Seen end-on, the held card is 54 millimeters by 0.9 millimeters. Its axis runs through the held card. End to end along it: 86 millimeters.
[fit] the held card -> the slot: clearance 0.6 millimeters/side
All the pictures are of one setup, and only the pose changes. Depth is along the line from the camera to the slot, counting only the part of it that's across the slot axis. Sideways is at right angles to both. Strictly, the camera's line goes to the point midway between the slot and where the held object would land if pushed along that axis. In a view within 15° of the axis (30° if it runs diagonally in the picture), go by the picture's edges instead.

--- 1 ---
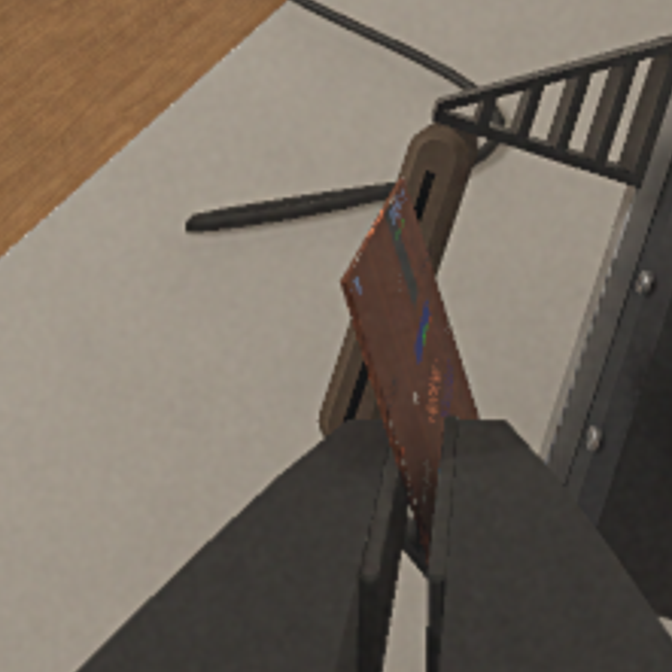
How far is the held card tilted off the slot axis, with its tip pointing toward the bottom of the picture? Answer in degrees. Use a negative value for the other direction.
-1.2

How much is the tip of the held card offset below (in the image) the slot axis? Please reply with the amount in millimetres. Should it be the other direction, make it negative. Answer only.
-1.4

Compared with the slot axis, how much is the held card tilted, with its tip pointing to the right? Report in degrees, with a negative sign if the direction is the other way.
-3.3

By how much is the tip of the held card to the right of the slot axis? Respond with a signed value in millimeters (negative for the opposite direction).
13.1

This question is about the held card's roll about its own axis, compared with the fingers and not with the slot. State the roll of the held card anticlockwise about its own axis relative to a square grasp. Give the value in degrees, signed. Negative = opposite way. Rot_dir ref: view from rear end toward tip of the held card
18.1
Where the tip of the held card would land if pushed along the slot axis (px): (452, 294)

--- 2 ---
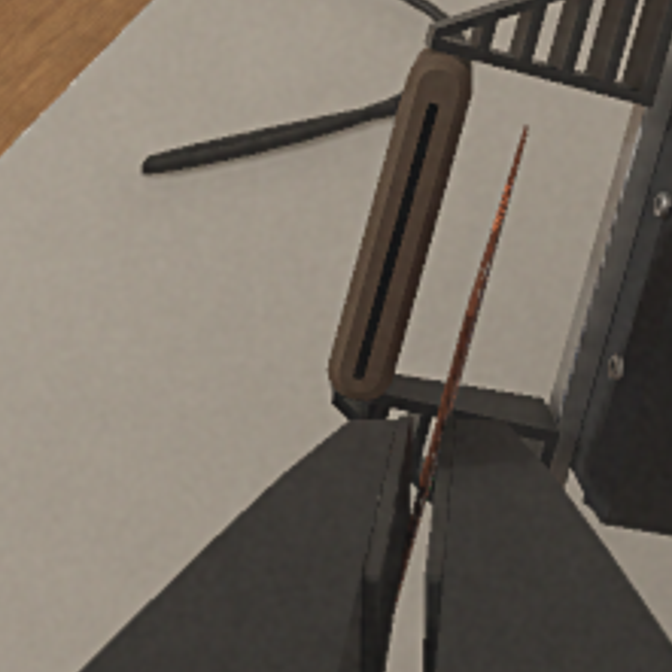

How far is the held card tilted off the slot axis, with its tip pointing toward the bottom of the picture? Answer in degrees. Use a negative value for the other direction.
-5.2

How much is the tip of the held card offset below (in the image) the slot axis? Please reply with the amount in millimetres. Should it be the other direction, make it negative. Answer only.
2.5

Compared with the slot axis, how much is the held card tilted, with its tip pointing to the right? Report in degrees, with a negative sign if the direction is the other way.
7.2

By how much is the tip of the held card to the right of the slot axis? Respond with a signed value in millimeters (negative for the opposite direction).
18.1

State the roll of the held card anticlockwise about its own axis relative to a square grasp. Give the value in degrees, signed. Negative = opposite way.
-13.8
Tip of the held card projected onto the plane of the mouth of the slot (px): (490, 254)

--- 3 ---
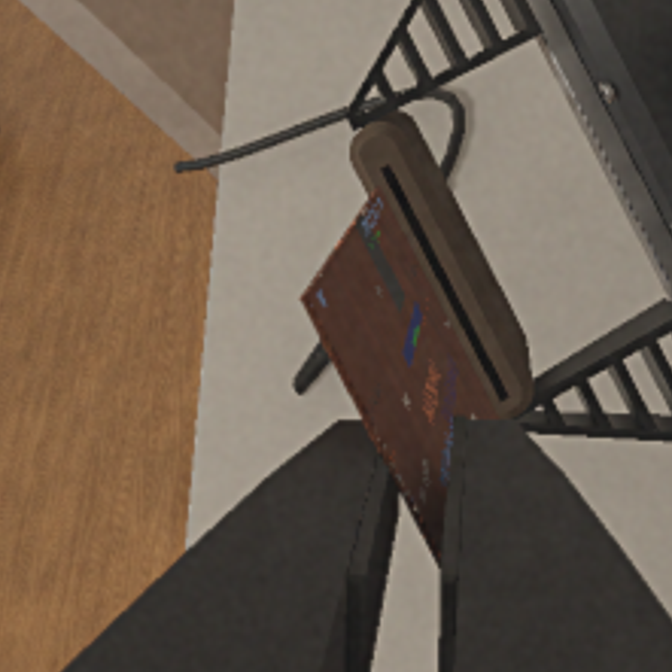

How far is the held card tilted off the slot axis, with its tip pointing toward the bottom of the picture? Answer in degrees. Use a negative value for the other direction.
0.2

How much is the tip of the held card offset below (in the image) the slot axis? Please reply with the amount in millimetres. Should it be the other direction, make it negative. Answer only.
0.3

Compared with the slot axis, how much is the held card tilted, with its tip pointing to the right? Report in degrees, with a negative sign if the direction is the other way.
0.1

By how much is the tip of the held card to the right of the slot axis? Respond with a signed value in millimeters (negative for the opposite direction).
0.5

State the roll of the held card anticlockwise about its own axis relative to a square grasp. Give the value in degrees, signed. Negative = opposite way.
27.9
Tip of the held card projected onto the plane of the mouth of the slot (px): (447, 284)

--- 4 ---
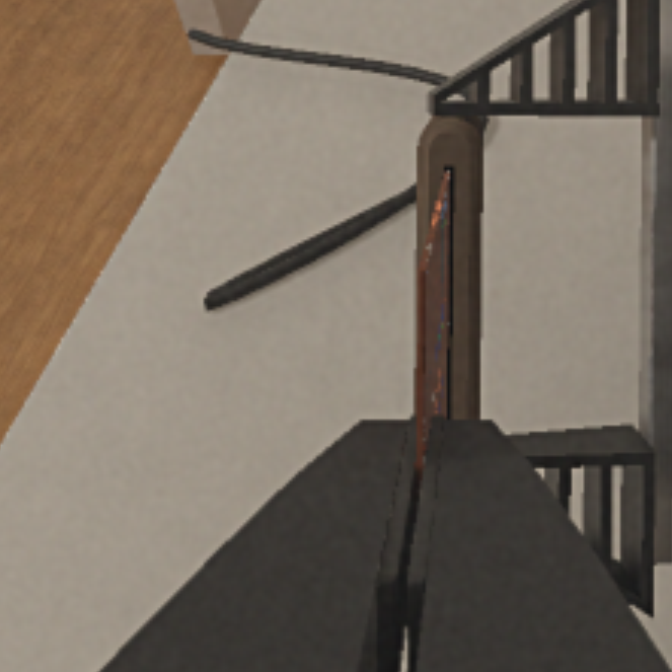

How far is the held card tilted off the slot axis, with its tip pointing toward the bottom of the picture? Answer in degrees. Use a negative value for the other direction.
0.1

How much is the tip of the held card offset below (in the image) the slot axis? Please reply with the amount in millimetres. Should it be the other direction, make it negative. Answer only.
-0.4

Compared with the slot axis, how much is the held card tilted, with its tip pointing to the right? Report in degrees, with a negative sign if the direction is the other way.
-0.2

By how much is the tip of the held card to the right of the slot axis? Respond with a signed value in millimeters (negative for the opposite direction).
0.0

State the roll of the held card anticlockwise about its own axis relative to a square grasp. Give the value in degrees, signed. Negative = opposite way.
0.0
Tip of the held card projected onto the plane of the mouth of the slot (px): (447, 306)

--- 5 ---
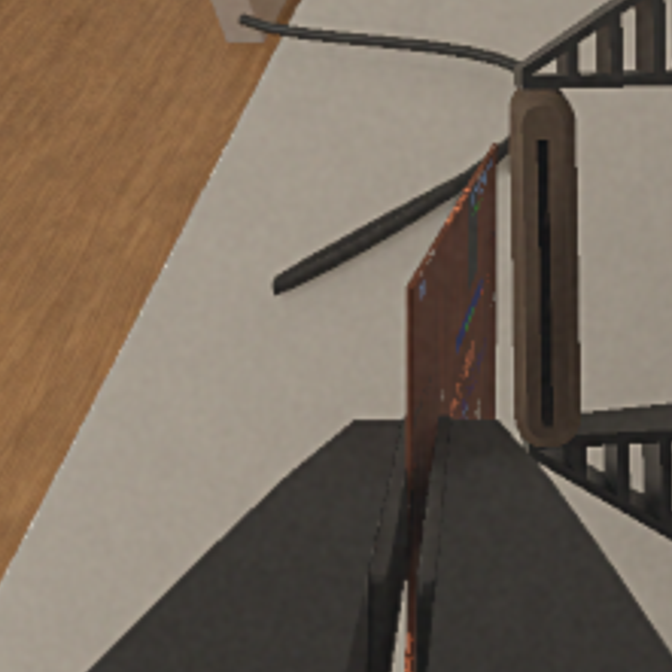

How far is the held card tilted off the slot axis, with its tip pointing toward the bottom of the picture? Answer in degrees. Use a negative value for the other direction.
-3.9

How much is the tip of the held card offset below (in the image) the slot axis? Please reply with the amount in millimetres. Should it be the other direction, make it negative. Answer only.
-0.9

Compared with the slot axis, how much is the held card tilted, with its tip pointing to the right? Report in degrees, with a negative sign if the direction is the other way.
5.6

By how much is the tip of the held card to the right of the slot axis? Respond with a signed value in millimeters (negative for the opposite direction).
-9.7

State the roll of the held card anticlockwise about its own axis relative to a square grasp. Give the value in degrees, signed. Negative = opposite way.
0.3
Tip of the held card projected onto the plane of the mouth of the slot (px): (494, 279)

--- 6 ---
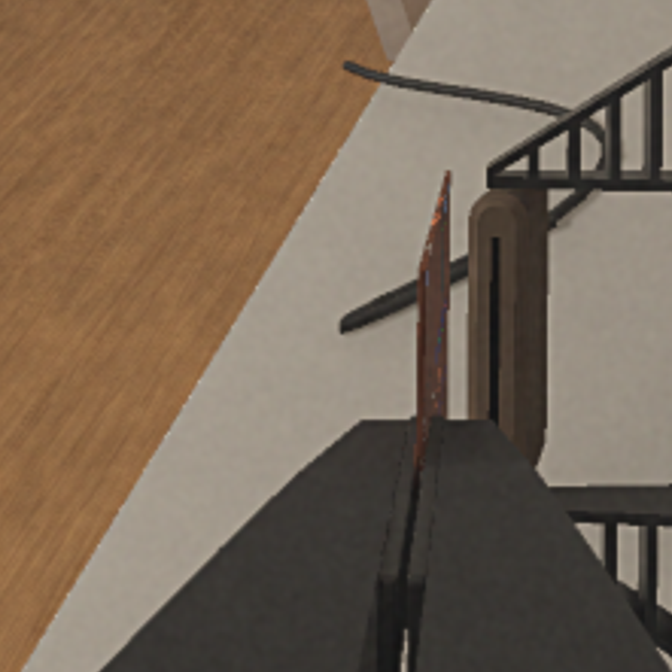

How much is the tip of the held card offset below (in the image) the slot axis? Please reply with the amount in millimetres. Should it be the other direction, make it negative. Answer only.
-17.8

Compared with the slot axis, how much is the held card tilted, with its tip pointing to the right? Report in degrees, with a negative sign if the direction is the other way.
-10.5

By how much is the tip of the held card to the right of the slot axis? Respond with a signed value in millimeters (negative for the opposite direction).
-4.7

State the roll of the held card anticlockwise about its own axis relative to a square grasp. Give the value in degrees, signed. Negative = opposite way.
0.0
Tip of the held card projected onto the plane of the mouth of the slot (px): (472, 283)

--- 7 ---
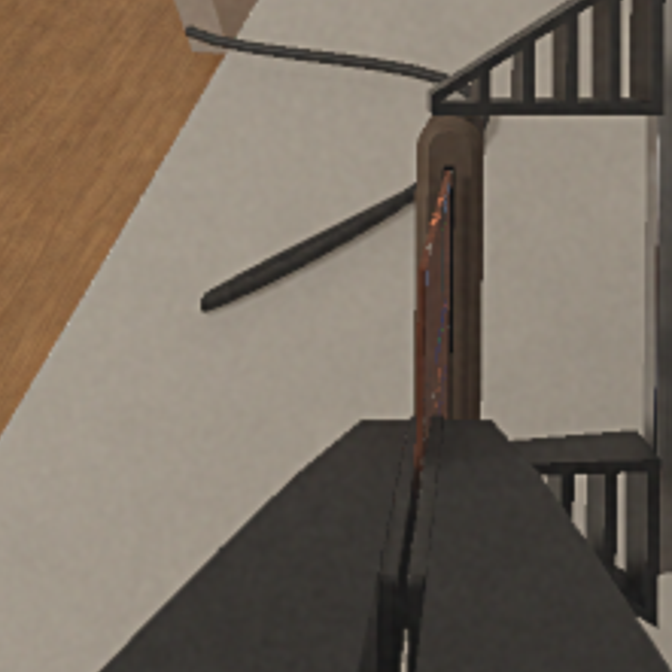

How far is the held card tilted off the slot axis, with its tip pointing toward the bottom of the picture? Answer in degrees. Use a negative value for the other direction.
0.0

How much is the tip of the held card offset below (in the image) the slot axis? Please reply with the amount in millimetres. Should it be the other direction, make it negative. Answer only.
0.0

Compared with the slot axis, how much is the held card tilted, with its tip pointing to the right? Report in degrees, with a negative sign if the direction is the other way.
0.0

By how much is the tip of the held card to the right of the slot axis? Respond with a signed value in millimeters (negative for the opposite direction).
0.0

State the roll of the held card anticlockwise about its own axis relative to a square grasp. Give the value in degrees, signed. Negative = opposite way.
0.0
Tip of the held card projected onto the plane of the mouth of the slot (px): (447, 311)

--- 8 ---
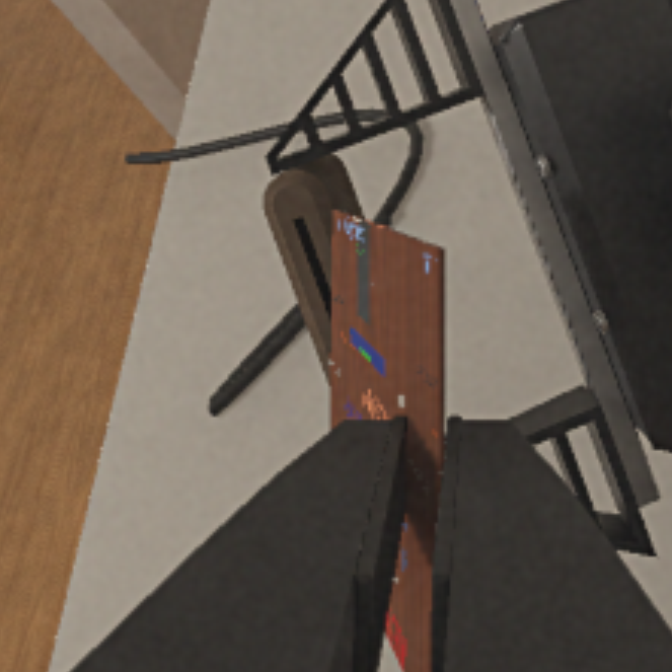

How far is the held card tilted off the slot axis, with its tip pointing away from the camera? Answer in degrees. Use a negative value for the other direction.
12.1

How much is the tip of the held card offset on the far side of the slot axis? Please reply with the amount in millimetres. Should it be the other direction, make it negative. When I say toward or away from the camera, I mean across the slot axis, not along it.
-1.9

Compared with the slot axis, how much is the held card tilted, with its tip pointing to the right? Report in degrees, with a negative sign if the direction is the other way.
-12.0

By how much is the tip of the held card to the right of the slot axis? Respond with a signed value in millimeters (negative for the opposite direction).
-1.8

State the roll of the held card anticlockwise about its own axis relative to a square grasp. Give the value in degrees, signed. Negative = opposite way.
0.9
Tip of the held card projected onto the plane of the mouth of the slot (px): (342, 336)
